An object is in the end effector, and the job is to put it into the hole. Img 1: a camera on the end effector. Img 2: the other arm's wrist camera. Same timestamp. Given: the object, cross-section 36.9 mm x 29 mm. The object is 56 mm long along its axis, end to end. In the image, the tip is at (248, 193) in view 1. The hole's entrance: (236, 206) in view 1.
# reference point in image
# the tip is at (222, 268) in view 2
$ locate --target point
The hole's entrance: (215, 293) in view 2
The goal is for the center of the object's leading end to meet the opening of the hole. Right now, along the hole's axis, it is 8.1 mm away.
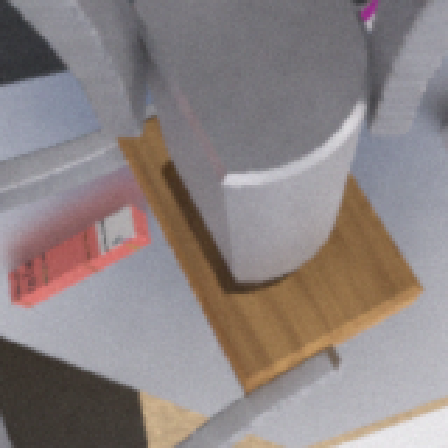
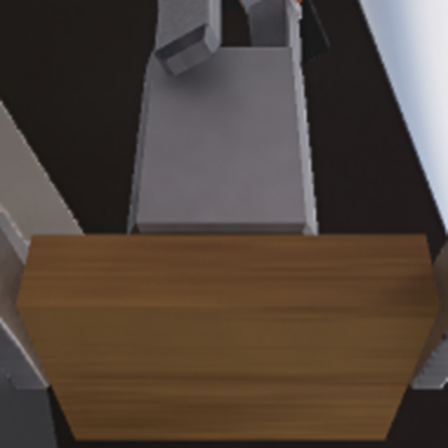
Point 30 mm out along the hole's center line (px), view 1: (230, 153)
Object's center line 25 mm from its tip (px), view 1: (245, 145)
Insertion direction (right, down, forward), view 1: [0.02, 0.39, 0.92]
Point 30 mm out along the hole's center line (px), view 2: (217, 179)
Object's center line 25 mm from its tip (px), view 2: (223, 179)
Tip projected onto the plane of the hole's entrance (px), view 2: (221, 301)
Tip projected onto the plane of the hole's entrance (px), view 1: (248, 205)
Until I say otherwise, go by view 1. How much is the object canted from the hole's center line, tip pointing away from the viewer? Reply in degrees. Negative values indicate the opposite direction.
0
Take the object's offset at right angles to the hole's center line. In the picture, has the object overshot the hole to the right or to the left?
It has overshot to the right.
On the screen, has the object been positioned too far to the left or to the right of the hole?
It has been positioned too far to the right.
